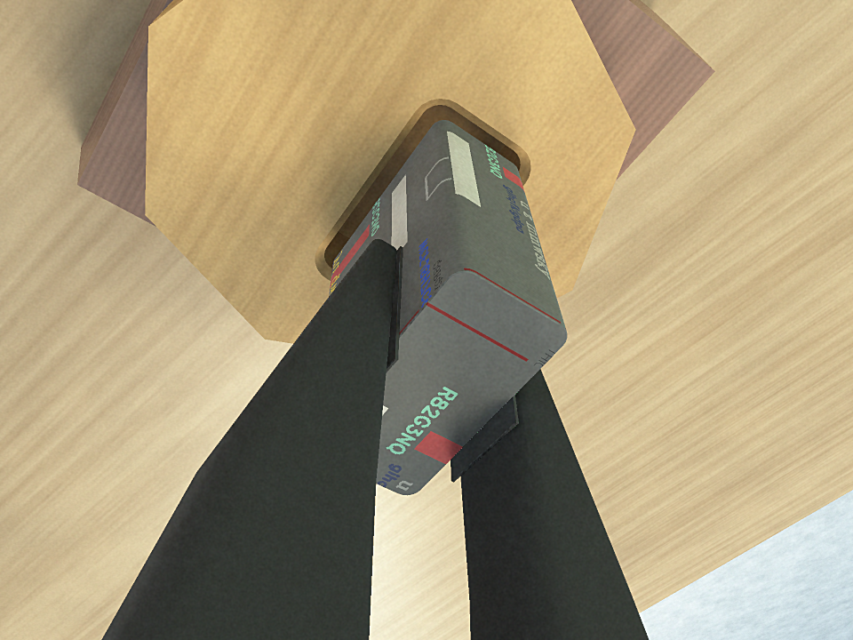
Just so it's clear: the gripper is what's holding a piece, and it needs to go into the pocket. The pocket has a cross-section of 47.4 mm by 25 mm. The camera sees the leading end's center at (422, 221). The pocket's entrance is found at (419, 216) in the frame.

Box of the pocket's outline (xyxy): [316, 100, 529, 314]
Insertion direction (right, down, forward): [-0.03, -0.58, 0.81]
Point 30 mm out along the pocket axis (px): (422, 290)
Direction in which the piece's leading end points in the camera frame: [-0.03, -0.58, 0.82]
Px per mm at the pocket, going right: 4.5
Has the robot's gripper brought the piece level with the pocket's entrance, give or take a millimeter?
Yes
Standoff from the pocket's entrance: 0.3 mm
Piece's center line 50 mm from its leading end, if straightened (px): (429, 360)
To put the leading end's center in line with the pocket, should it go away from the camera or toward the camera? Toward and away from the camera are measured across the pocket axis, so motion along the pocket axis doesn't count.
Toward
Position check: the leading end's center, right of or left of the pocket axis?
Right
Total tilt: 0.4°
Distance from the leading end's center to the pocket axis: 1.2 mm
